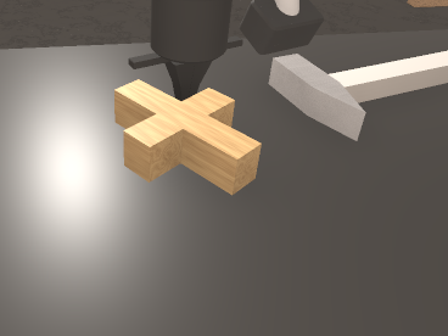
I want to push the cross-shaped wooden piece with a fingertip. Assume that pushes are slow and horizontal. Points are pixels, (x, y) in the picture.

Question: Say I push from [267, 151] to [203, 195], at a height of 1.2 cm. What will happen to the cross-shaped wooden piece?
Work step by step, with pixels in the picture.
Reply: In the picture, it goes mostly left.
The center of mass is at [181, 131]. Projected to the push's height, it's at [180, 136].
The push's line passes below the center of mass.
Pushing left, below the center of mass, turns it clockwise.
Answer: It slides, and turns clockwise by about 40° (seen from above).
